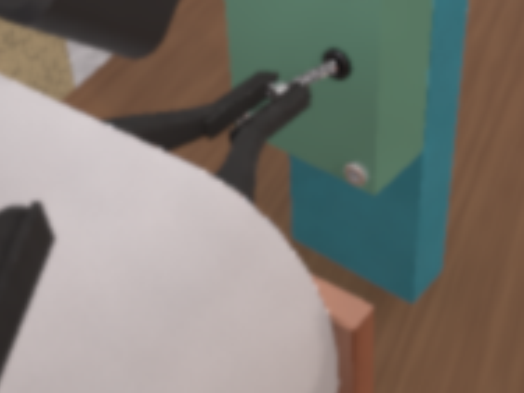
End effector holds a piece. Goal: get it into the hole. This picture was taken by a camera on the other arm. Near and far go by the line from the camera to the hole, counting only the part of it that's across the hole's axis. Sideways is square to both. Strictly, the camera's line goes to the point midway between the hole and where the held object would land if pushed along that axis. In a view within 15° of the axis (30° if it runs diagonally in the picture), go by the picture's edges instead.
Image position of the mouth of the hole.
(334, 66)
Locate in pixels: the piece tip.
(332, 65)
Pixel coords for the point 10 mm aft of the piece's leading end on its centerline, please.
(302, 81)
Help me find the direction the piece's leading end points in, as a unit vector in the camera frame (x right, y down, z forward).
[0.67, -0.38, 0.63]
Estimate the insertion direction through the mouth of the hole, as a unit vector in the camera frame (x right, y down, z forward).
[0.56, -0.44, 0.71]
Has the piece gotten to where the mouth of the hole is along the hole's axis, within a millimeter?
Yes
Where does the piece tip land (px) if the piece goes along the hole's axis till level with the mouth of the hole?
(333, 65)
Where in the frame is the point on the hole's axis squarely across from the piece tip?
(333, 66)
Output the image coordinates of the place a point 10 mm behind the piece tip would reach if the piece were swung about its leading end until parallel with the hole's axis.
(306, 83)
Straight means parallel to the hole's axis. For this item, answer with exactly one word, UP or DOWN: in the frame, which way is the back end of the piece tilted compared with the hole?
UP
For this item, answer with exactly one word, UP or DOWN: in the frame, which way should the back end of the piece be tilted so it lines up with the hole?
DOWN
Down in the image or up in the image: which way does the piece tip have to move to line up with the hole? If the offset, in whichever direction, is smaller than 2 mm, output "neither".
neither
